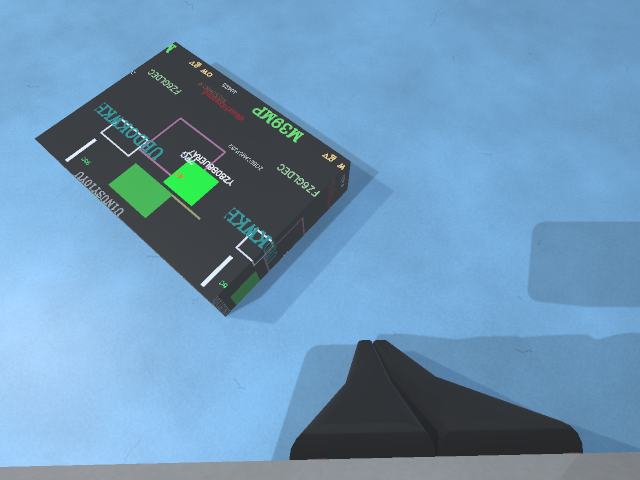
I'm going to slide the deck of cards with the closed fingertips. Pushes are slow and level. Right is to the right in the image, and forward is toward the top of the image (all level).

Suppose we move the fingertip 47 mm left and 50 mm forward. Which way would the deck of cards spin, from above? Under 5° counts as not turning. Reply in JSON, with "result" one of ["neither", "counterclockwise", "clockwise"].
{"result": "neither"}
